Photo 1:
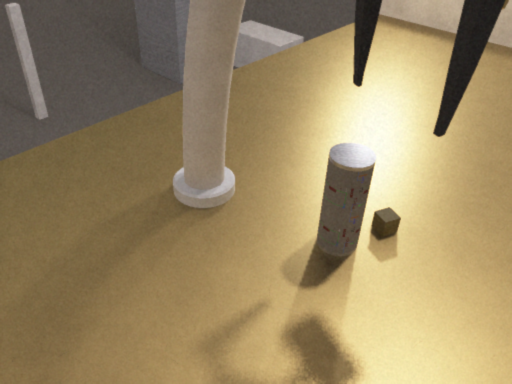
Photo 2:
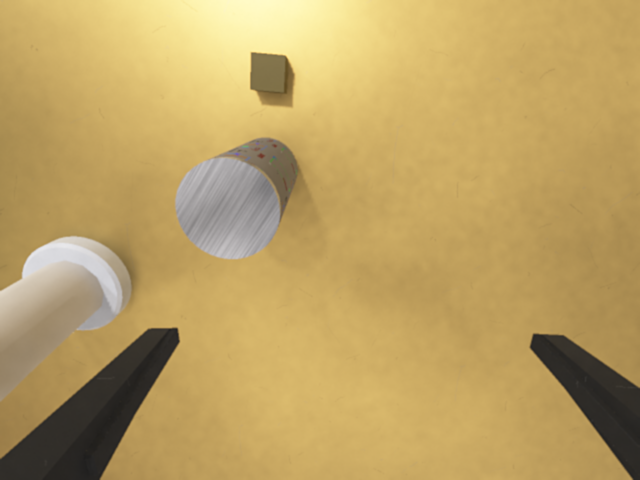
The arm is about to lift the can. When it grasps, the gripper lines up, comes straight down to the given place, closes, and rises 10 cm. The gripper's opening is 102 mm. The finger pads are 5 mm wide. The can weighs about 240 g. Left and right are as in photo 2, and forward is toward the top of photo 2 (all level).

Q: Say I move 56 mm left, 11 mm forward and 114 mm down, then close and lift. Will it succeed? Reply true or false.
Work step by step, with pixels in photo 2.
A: Open fingertips: [154, 202] and [329, 204]
Their height above the table: 107 mm
Way in: clear.
The fingers overlap it by 27 mm from their tips.
Width at the pads: 52 mm
Once gripped, the pads press on it head-on.
Weight: about 240 g
Center of mass: [252, 184], 3 mm horizontally from the middle of where it's gripped
The pads can hold that.
Answer: true

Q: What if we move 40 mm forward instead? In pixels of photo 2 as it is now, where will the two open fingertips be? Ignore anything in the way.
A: [158, 199] and [562, 205]

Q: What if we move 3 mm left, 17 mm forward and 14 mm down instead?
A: [179, 263] and [508, 268]
